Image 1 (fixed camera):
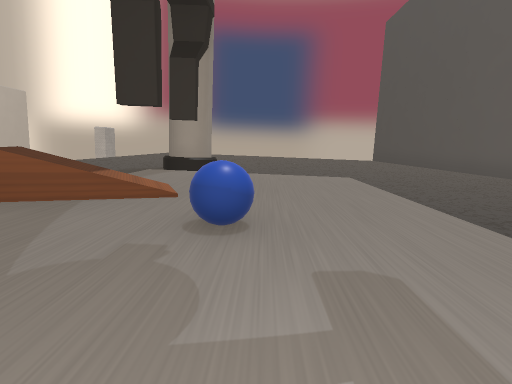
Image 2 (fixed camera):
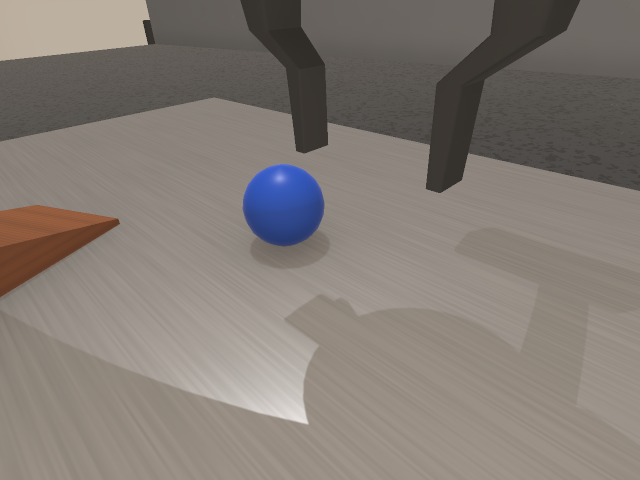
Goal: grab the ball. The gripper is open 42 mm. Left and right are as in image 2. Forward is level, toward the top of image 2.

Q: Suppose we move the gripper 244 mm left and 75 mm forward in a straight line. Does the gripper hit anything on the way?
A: No
